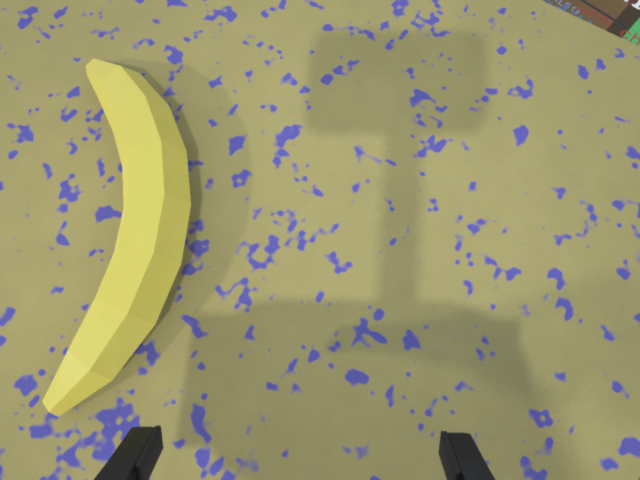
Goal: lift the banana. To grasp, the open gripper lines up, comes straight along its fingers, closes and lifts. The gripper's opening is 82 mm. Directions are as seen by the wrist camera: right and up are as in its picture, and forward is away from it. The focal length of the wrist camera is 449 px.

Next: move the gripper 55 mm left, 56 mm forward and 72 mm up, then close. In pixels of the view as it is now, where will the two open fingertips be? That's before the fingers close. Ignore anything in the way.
(77, 208) and (271, 210)

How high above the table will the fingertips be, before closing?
13 mm

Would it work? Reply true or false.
true

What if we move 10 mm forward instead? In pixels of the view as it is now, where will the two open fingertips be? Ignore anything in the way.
(173, 422) and (431, 427)

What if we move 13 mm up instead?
(162, 393) and (439, 398)
